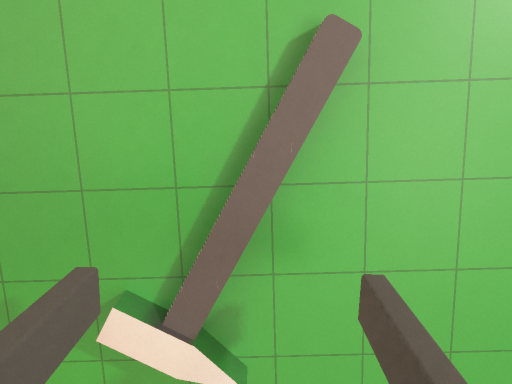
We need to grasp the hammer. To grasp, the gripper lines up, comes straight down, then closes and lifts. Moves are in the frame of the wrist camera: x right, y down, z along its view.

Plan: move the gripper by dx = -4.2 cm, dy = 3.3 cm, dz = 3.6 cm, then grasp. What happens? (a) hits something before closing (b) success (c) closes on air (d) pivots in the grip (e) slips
c

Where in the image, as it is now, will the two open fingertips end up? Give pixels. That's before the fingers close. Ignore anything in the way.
[44, 338] and [255, 343]

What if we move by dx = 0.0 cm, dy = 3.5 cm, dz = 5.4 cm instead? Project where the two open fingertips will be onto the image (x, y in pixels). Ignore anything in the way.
[139, 330] and [333, 335]

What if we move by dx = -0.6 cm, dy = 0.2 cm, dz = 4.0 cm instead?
[119, 275] and [326, 280]
